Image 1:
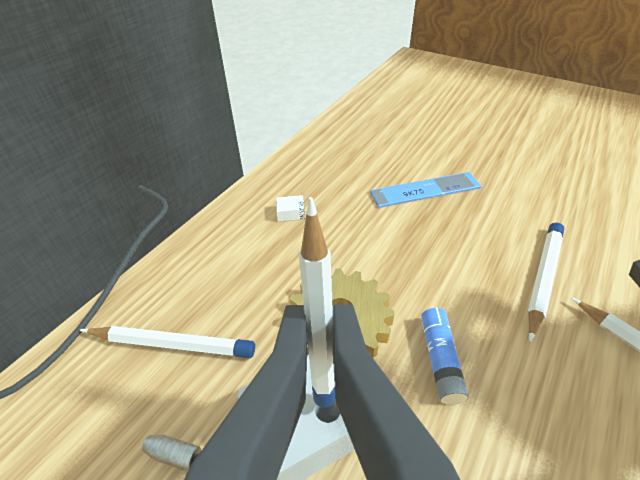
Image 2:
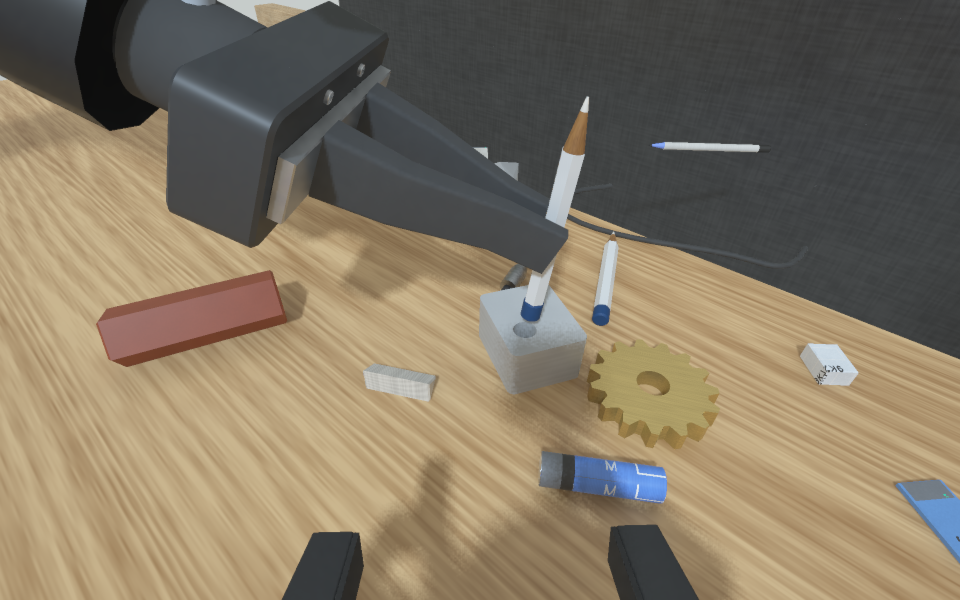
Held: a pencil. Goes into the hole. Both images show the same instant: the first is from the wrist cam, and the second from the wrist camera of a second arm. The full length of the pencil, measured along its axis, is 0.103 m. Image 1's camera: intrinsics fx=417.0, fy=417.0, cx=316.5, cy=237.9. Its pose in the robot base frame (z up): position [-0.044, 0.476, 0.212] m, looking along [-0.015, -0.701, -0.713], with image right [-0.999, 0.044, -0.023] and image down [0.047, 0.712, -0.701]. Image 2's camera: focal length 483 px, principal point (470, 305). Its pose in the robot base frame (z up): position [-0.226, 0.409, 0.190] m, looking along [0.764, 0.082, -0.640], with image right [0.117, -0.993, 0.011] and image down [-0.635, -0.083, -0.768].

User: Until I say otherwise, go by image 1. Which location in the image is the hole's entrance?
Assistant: (327, 409)

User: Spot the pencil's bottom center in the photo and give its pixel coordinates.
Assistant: (324, 397)

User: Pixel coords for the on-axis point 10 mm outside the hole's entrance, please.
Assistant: (327, 399)

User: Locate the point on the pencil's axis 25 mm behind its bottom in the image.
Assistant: (322, 364)

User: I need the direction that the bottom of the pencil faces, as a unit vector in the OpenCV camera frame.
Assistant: [0.05, 0.77, 0.63]

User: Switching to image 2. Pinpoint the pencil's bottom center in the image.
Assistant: (529, 316)

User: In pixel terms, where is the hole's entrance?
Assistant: (524, 329)

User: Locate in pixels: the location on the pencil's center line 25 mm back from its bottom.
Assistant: (540, 275)

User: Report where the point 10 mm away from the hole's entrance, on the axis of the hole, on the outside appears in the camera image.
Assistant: (526, 314)

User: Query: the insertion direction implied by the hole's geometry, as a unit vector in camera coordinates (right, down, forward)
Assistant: [-0.01, 0.77, 0.64]

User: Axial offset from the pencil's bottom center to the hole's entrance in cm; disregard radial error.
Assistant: 0.79 cm

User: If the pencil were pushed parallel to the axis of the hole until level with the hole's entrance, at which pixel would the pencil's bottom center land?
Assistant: (528, 328)

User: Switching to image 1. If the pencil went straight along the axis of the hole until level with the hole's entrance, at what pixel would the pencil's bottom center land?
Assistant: (324, 405)

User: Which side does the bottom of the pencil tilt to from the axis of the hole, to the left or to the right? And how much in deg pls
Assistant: 1° right

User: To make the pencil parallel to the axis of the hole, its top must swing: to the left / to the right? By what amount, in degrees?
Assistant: 1° right

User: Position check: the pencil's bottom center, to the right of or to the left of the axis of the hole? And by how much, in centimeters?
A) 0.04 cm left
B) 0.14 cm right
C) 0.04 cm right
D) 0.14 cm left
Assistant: D

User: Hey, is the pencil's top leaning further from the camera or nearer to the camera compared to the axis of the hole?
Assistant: further

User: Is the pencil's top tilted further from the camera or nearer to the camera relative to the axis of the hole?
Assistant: further

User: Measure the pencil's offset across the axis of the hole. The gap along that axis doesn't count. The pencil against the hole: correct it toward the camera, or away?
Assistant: toward the camera

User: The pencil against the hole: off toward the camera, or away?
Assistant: away
